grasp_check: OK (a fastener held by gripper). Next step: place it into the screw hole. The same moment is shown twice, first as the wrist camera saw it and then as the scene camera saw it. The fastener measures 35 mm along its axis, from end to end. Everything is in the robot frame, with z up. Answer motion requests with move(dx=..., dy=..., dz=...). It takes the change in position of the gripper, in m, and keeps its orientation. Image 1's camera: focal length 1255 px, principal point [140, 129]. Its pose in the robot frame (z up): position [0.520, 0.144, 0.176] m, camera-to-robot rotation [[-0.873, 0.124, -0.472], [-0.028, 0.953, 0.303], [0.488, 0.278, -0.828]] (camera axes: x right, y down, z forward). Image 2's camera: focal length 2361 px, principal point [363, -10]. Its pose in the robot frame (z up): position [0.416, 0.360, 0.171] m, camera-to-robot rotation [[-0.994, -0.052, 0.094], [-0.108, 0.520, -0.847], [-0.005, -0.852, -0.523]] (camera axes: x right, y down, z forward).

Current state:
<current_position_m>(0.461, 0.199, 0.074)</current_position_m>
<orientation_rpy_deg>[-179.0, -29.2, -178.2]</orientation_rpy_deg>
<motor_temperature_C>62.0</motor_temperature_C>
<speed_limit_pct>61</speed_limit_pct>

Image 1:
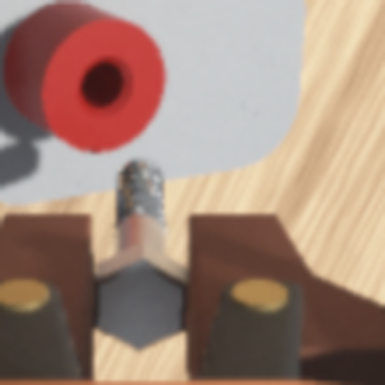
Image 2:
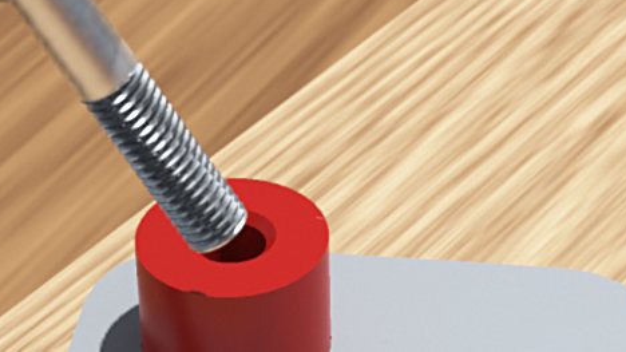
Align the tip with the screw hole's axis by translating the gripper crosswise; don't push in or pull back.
move(dx=0.001, dy=-0.010, dz=0.000)
